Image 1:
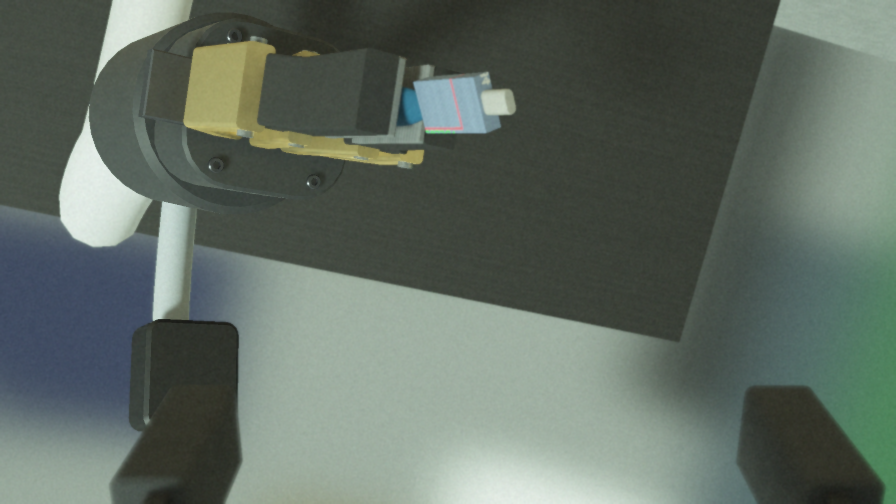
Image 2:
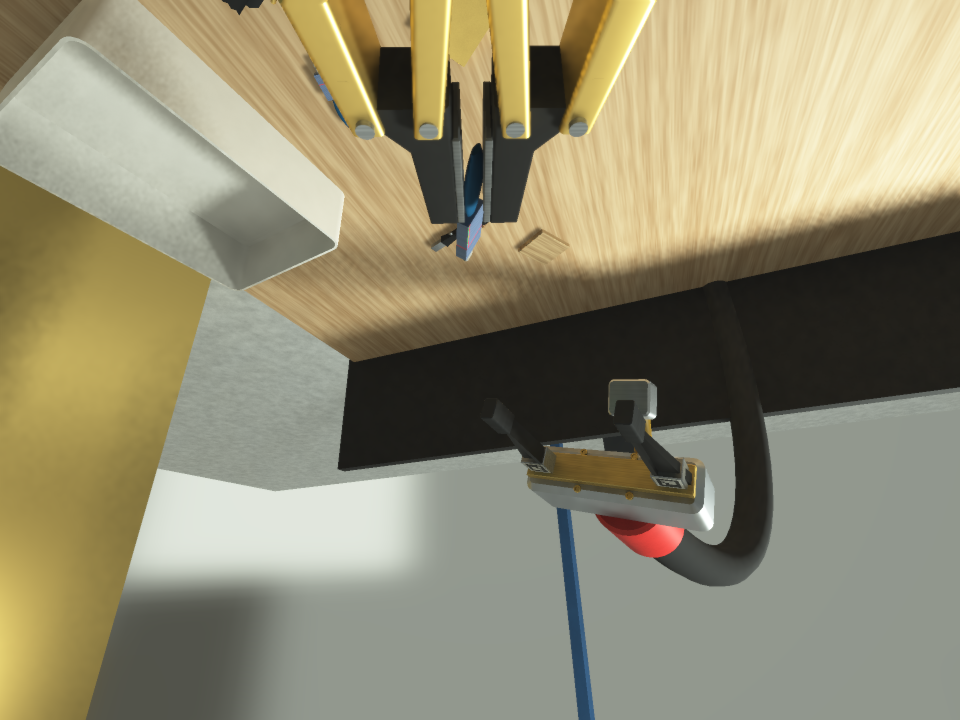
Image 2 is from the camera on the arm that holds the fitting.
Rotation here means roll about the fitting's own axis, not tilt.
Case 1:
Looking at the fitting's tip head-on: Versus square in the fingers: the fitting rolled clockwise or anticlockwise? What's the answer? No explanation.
anticlockwise

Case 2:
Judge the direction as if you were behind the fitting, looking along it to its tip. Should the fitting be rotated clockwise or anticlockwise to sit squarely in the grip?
anticlockwise

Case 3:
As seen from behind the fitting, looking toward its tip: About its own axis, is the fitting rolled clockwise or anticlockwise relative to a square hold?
clockwise
